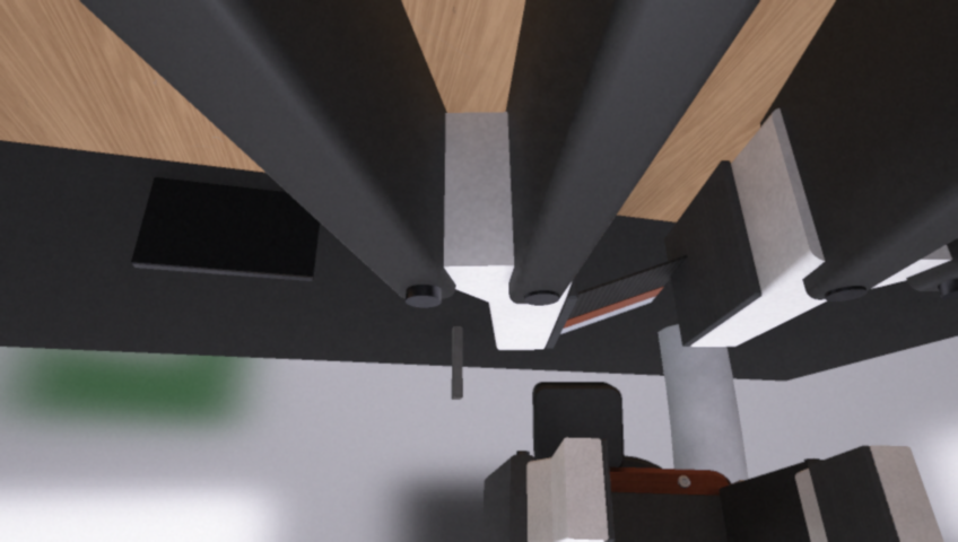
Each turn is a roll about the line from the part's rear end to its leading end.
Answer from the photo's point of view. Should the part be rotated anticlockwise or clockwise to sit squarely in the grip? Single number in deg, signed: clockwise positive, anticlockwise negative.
19

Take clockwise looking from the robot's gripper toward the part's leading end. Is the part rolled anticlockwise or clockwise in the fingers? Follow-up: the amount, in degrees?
Anticlockwise, 19°

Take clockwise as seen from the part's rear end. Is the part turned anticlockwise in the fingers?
Yes
